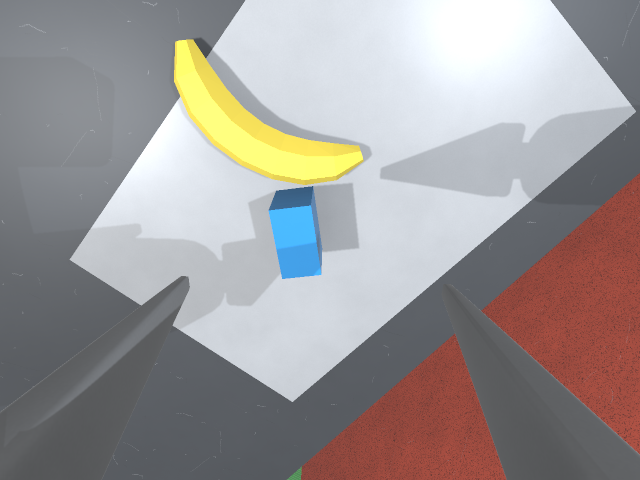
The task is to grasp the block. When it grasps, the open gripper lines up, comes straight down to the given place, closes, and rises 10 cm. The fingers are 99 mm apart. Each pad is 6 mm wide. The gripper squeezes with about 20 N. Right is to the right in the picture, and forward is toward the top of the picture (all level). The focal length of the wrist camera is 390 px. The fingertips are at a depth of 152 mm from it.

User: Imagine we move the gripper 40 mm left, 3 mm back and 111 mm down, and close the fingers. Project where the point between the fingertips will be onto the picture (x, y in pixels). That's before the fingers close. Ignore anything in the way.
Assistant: (258, 198)

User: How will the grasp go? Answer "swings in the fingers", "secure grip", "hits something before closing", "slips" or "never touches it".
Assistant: slips
